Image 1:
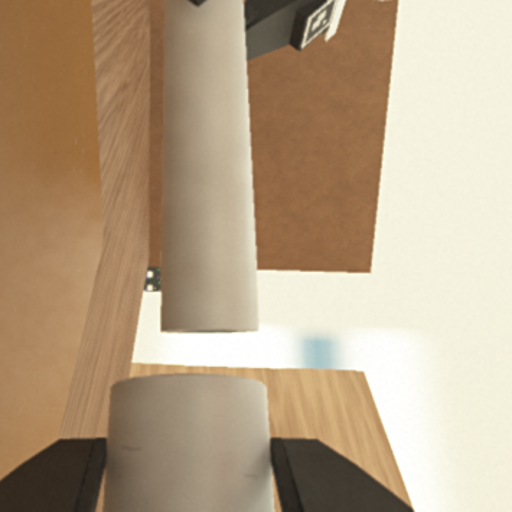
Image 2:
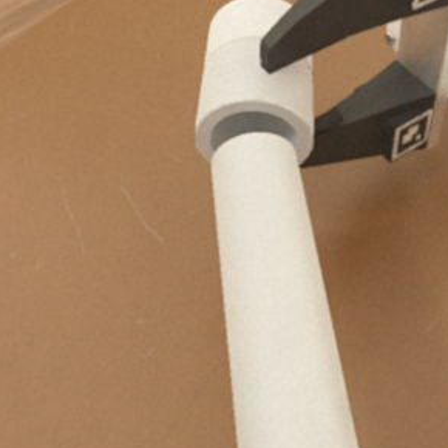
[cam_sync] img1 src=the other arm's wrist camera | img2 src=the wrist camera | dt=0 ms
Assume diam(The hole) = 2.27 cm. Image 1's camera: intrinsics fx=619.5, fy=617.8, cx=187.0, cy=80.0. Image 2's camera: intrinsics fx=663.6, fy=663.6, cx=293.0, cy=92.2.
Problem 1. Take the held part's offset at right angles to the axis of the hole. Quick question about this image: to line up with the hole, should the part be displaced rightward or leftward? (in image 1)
It should be displaced leftward.
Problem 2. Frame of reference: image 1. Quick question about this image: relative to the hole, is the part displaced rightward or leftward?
It's displaced rightward.
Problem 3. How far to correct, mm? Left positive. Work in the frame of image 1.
4.4 mm
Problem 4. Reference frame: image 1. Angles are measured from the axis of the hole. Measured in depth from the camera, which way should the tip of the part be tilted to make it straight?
Toward the camera
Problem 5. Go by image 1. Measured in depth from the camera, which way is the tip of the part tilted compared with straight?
Away from the camera
